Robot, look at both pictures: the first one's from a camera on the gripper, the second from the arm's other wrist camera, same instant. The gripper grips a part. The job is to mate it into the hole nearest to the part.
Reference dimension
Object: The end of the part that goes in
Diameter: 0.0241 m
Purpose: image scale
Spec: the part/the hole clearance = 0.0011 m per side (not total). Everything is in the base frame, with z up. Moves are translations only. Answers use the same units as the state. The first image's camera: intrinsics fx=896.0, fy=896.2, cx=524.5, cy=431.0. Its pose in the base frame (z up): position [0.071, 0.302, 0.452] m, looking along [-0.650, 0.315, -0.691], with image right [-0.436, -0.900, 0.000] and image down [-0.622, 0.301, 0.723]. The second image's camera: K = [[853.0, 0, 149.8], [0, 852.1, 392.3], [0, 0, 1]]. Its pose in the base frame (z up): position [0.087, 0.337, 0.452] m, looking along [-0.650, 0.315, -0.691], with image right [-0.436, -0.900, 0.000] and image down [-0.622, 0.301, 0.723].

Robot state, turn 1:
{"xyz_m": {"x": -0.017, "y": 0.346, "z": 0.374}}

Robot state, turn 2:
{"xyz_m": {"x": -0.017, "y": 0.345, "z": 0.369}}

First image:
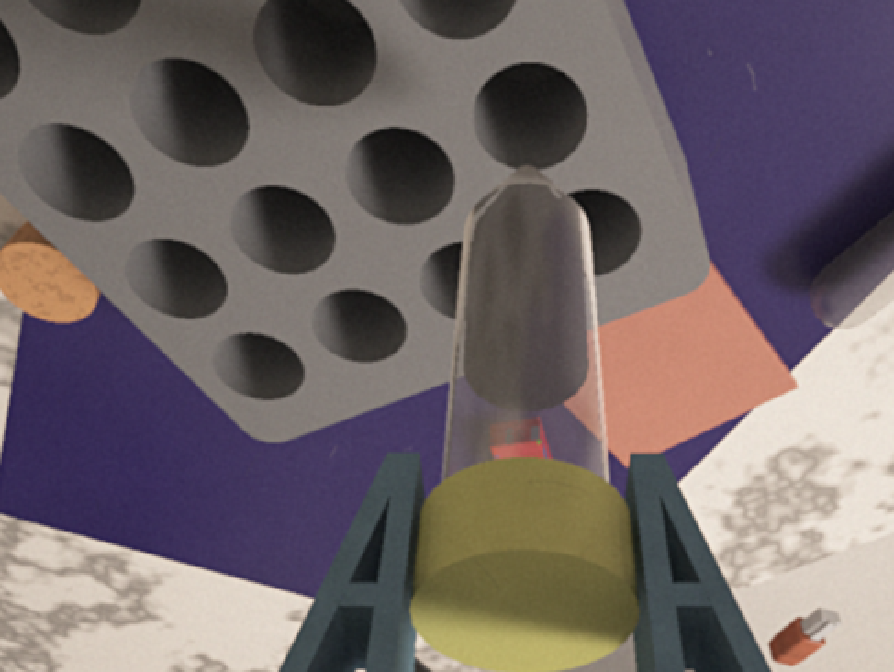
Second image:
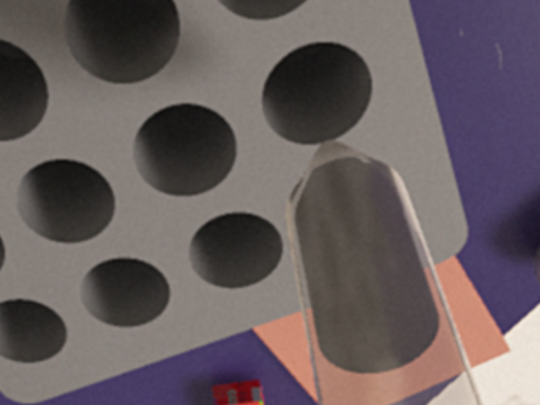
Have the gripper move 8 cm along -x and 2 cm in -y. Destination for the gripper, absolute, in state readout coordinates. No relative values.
{"x": -0.097, "y": 0.325, "z": 0.369}
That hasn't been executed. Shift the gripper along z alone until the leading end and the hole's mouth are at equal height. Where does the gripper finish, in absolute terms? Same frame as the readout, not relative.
{"x": -0.017, "y": 0.345, "z": 0.342}
